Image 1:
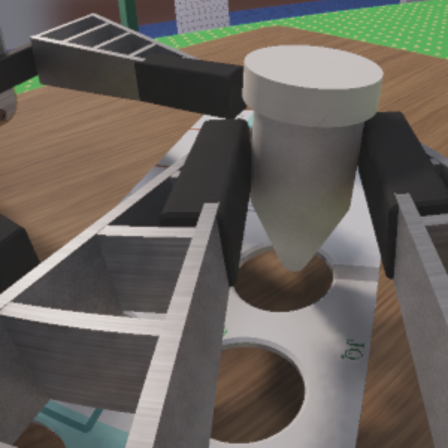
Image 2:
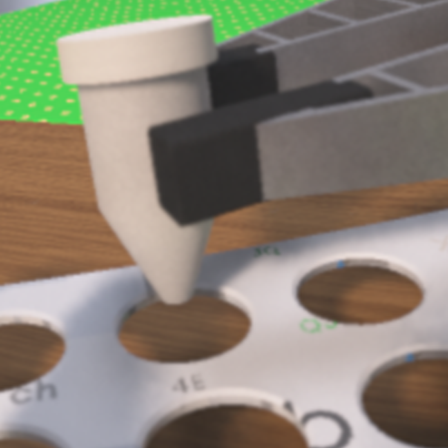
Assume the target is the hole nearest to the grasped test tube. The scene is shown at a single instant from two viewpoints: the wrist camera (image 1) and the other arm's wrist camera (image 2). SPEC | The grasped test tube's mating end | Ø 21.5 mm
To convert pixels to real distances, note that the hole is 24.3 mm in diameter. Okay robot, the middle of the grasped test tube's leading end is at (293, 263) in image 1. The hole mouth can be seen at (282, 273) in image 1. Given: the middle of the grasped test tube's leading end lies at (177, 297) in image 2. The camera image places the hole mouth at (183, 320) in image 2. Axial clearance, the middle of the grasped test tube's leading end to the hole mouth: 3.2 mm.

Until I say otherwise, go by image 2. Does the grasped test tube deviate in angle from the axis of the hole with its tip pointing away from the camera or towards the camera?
Towards
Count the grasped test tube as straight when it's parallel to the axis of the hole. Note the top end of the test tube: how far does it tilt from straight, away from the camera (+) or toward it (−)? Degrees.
7°
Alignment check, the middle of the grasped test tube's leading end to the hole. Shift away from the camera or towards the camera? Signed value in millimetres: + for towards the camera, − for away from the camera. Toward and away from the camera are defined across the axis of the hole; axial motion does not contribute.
2.8
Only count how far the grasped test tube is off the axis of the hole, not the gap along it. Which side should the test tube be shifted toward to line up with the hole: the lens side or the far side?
the lens side
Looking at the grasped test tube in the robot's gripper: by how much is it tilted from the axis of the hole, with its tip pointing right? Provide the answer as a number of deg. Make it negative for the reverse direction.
2
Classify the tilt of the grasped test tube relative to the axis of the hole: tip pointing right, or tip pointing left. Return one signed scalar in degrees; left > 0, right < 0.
-2
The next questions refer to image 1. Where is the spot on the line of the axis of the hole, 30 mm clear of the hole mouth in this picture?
(272, 166)
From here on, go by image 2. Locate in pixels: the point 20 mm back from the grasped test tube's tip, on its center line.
(159, 193)
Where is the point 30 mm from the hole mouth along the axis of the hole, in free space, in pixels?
(165, 166)
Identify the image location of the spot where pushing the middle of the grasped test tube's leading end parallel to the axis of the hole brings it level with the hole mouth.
(179, 312)
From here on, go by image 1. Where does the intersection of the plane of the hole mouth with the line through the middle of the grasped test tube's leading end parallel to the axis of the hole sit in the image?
(294, 273)
